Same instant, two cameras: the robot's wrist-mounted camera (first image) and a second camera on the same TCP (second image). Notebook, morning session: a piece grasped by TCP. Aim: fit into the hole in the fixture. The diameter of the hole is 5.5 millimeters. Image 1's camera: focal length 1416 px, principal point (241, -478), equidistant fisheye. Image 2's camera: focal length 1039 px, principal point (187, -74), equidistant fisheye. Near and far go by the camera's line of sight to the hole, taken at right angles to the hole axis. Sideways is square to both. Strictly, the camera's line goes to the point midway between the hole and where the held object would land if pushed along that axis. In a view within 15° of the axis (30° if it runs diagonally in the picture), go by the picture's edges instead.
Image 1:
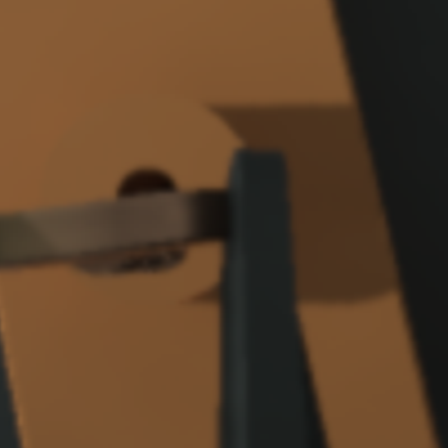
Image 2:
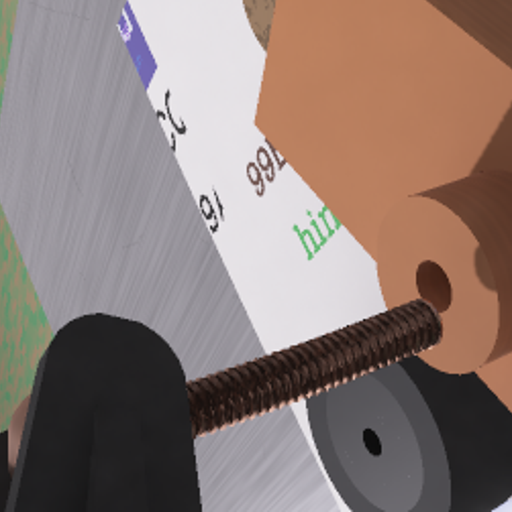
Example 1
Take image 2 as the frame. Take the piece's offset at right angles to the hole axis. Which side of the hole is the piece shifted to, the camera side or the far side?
The camera side, 3.0 mm.

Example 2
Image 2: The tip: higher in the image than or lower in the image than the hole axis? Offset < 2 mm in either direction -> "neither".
lower

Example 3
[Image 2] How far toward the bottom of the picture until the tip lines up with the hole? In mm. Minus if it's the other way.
-3.0

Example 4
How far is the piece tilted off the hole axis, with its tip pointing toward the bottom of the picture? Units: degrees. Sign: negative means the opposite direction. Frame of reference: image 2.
0
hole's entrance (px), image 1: (147, 198)
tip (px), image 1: (160, 242)
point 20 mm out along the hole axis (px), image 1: (104, 187)
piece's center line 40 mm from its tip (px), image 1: (54, 233)
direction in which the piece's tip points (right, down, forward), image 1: [0.09, 0.49, 0.87]
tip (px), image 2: (427, 321)
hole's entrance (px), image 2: (433, 286)
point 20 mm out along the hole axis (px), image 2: (258, 351)
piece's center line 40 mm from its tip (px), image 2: (15, 464)
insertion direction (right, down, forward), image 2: [0.88, -0.12, 0.45]
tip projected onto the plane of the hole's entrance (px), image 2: (461, 307)
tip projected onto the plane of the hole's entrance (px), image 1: (167, 243)
